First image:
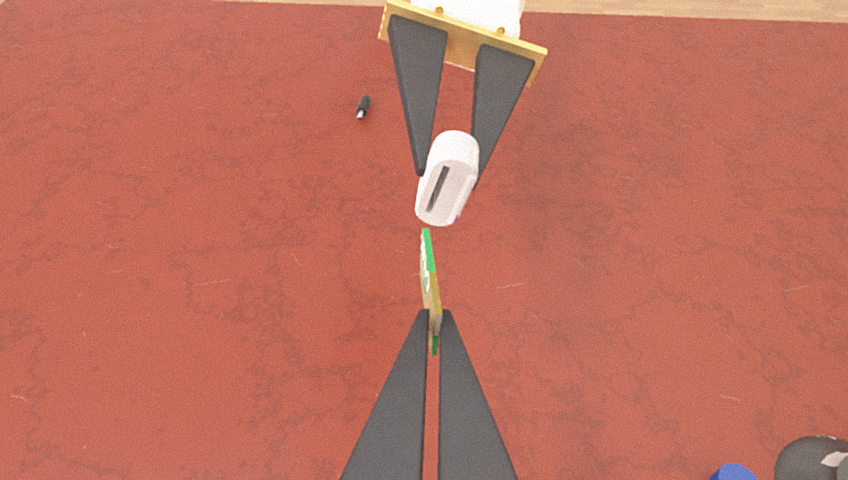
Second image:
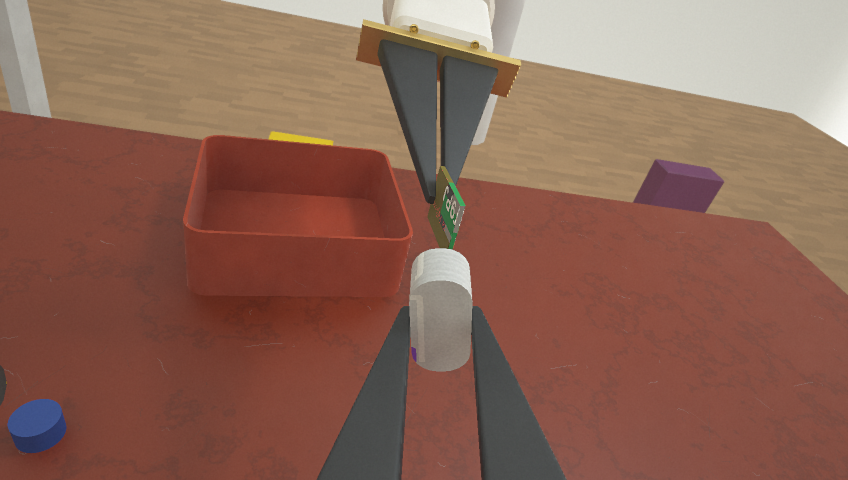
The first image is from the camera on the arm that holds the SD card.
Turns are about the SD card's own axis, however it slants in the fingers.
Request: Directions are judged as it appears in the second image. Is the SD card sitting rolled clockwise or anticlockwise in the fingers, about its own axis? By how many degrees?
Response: Anticlockwise, 2.2 degrees
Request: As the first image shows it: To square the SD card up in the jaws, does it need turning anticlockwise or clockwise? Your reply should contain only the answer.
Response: Anticlockwise
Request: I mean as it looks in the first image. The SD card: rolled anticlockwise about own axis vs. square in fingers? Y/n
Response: No
